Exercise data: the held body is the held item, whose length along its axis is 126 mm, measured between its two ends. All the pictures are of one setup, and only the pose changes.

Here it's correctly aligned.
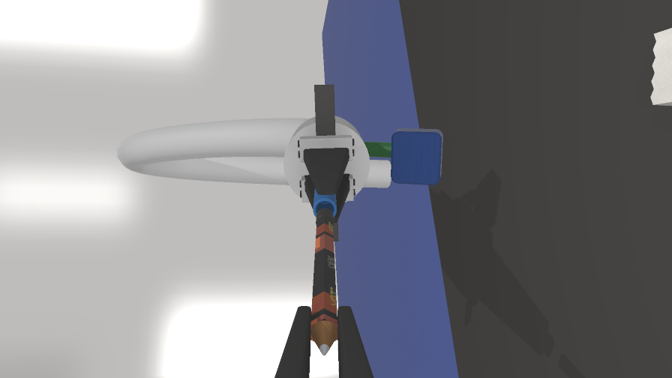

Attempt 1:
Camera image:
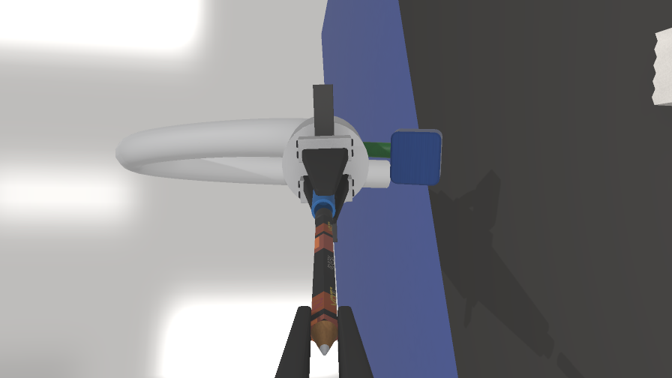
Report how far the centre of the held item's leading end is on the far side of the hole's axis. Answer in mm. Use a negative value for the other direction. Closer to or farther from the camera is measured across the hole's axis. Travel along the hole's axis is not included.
-0.1
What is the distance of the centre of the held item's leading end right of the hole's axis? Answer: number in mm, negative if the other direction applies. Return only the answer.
0.3
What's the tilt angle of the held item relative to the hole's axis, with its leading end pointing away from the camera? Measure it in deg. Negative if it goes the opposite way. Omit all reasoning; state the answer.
0
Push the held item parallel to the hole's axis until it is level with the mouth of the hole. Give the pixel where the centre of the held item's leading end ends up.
[323, 210]

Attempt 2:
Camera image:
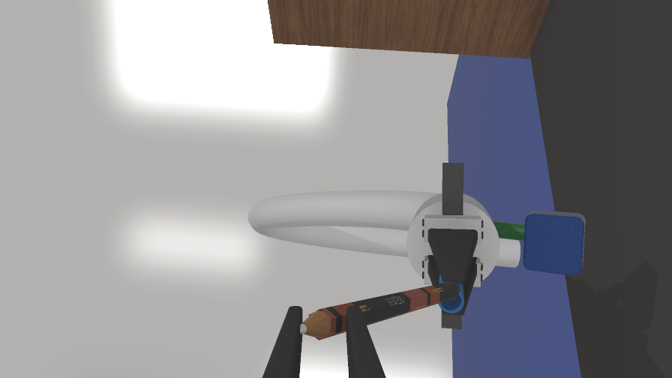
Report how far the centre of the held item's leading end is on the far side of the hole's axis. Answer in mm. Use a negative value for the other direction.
-6.6
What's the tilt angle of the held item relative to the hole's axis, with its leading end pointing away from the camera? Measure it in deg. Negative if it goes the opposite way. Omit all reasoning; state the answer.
12
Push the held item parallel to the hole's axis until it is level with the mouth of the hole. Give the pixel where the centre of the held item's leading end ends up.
[450, 288]

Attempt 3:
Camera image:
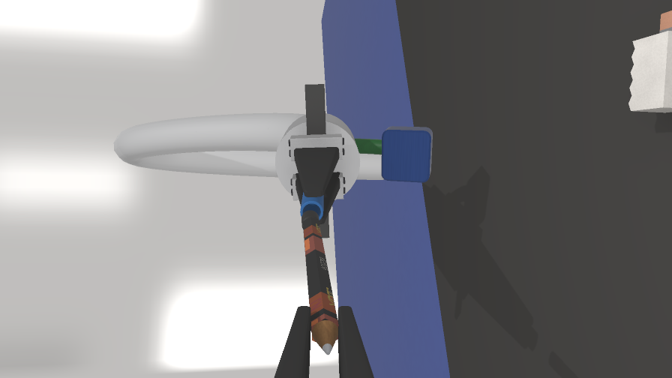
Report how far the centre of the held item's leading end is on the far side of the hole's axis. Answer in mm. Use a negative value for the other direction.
-2.7
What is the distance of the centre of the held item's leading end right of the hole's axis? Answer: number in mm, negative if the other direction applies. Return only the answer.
-0.6
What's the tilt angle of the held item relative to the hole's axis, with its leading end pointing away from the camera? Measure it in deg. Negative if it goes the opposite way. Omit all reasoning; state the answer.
2
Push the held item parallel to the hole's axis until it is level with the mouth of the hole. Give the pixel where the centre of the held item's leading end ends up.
[311, 207]
